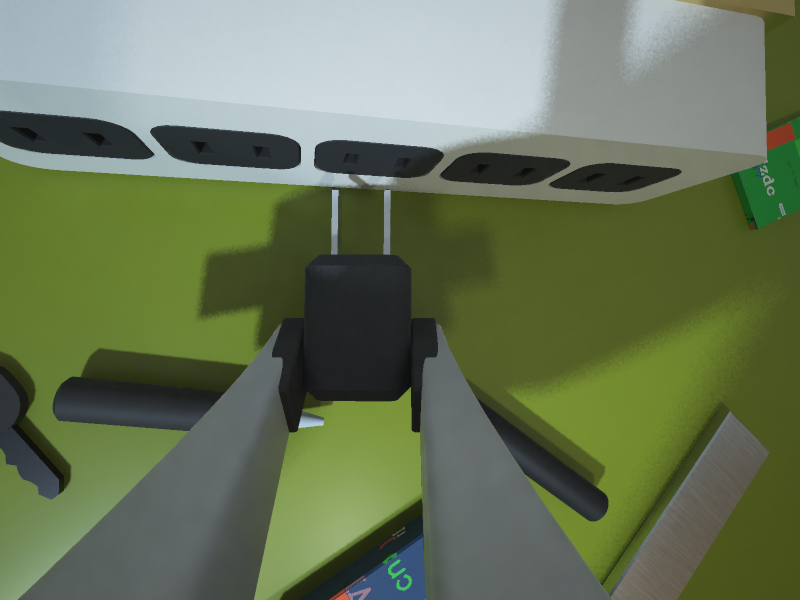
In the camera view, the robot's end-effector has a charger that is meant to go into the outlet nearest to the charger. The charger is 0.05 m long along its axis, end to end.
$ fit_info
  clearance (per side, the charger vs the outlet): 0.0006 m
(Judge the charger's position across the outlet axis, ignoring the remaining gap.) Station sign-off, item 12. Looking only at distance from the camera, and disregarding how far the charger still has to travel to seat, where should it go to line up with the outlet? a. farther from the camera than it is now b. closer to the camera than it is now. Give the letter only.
b

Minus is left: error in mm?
-4 mm
